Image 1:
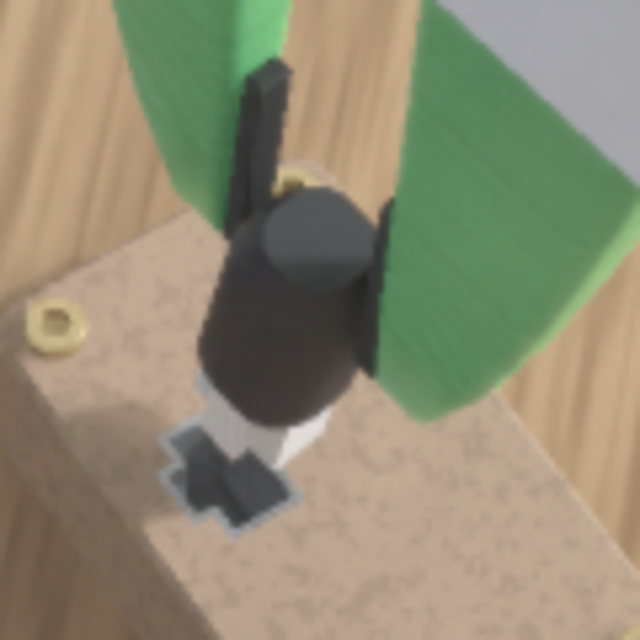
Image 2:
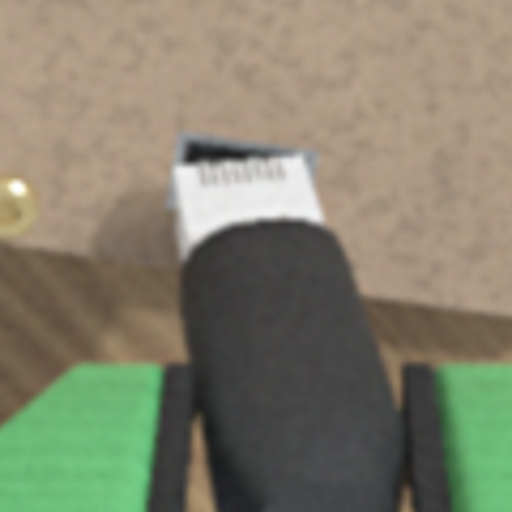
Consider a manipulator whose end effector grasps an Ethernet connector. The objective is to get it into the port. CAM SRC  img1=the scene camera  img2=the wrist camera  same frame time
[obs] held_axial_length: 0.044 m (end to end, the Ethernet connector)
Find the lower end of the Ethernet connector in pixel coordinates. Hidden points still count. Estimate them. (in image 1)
(257, 410)
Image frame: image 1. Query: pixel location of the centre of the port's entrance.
(230, 468)
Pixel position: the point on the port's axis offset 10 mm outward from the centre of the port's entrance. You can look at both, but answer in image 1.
(233, 418)
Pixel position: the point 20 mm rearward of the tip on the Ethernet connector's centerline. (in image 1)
(284, 336)
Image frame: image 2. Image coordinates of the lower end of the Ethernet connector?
(238, 191)
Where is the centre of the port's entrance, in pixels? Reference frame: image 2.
(242, 179)
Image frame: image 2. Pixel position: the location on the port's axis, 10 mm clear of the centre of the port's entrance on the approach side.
(238, 235)
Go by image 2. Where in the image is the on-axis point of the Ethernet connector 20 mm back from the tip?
(272, 322)
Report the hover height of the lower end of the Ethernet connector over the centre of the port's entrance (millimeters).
8
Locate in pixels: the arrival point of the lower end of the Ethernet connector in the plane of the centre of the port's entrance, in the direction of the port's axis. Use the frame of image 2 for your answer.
(242, 149)
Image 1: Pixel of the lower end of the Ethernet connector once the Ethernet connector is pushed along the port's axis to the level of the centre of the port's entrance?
(255, 448)
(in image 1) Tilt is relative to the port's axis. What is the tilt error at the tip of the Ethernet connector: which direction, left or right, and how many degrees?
Left, 6.2°
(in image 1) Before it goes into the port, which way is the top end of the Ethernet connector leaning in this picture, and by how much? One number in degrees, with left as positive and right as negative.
-6.2°
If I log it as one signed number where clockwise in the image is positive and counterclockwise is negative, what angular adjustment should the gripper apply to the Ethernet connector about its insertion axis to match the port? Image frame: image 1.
9.3°
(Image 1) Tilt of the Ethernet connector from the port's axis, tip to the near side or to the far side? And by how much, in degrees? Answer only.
8.3° to the far side
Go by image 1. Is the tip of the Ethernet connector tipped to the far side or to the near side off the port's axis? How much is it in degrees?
8.3° to the far side
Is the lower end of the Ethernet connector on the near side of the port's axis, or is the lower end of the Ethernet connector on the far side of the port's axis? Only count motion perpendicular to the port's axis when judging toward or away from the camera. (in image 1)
far side
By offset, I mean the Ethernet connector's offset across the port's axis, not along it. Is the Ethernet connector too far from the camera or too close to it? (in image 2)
Too close to the camera, by 3 mm.
